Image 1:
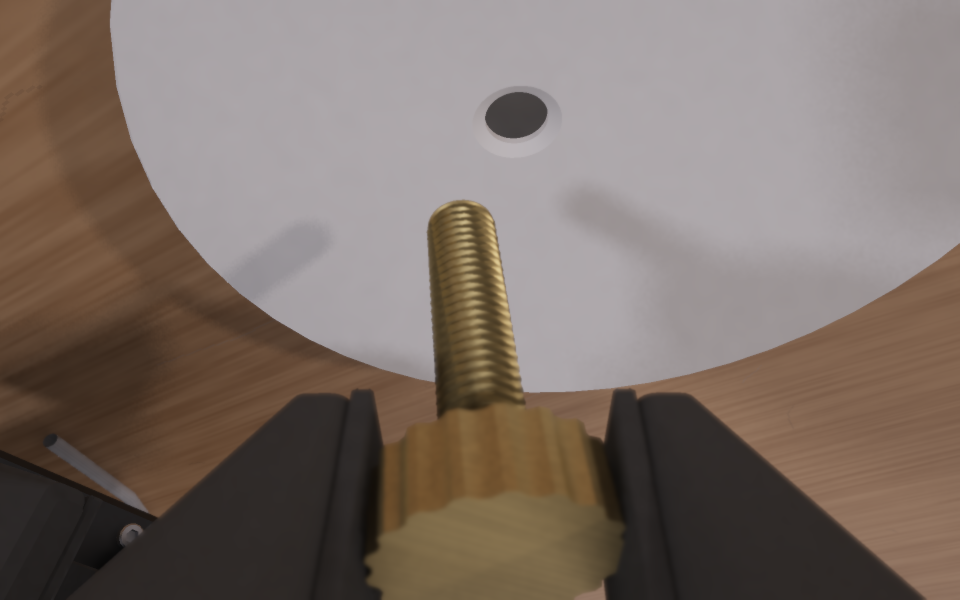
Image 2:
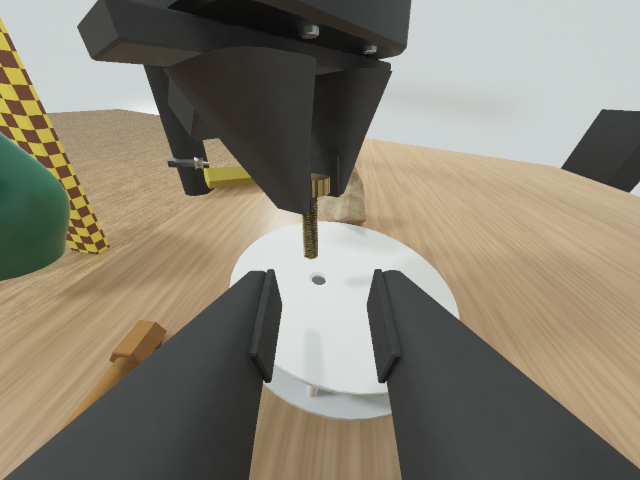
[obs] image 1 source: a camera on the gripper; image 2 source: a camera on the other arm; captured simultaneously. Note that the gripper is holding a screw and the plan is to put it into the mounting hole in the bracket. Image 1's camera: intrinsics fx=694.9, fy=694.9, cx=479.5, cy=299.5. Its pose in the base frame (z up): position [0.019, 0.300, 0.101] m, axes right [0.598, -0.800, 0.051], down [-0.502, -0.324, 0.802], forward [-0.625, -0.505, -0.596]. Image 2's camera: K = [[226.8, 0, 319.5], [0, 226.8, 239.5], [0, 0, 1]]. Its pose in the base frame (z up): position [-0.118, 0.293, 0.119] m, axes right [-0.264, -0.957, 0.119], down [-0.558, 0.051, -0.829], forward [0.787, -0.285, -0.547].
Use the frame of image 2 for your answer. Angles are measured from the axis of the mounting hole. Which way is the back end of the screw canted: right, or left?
It's canted left.
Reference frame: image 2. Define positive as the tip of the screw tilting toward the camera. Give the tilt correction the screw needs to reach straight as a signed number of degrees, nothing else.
-8
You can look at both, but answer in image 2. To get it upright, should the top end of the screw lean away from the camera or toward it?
toward
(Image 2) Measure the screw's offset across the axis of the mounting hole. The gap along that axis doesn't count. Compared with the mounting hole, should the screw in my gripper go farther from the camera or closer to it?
It should go farther from the camera.
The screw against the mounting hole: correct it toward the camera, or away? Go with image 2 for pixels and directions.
away
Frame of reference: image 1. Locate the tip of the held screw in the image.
x=460, y=226
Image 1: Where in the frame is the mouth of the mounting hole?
x=517, y=123
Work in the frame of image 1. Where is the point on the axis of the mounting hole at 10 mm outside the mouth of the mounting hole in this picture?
x=523, y=174
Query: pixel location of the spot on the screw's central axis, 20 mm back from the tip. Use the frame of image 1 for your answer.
x=475, y=354
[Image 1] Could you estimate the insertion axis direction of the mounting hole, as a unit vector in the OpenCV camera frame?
[-0.05, -0.80, 0.60]
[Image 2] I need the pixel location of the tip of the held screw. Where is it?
x=310, y=255
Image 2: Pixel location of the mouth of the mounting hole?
x=319, y=278
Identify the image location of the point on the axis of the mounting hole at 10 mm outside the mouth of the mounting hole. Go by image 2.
x=321, y=265
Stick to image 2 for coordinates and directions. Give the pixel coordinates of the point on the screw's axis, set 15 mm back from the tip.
x=310, y=229
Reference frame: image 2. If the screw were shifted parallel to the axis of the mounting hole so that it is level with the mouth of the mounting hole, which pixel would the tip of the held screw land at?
x=307, y=283
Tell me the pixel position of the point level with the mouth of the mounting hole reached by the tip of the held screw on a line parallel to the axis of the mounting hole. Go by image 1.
x=455, y=112
